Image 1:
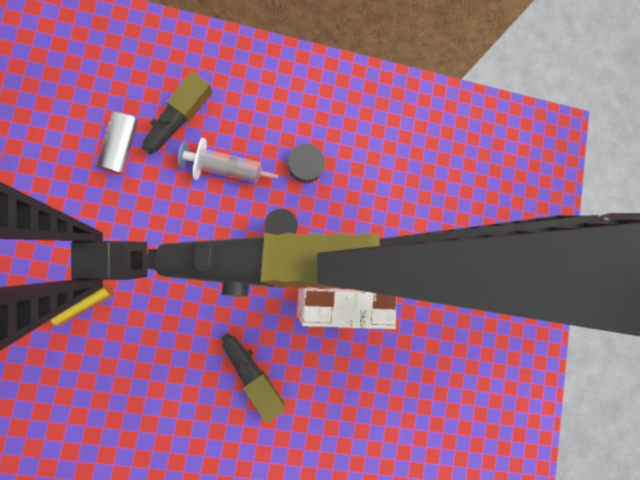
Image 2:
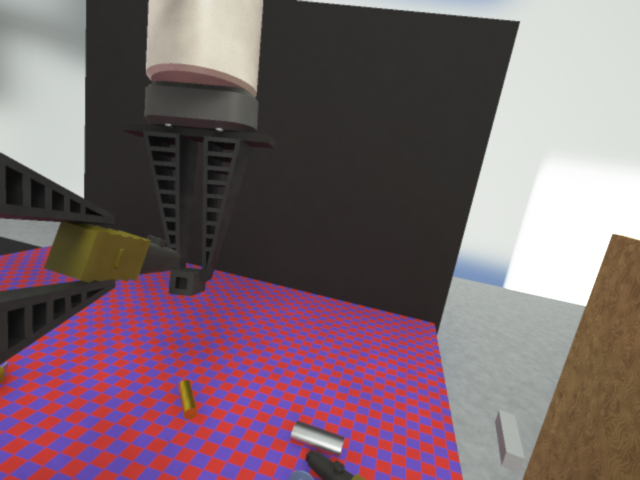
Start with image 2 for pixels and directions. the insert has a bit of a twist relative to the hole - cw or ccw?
cw
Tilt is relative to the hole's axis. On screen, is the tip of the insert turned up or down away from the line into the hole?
down
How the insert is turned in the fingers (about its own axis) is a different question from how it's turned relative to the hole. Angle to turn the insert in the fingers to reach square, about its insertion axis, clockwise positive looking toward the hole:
-17°
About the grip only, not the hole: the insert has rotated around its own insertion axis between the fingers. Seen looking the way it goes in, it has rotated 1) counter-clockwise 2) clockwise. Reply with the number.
2
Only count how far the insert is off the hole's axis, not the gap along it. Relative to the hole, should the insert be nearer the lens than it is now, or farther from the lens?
Farther
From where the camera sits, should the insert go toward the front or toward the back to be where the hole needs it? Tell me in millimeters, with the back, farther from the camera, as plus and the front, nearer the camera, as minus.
+5.0 mm
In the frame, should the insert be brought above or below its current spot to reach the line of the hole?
Below
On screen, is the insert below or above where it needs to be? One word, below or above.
above
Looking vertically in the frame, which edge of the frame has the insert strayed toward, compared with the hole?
The top edge
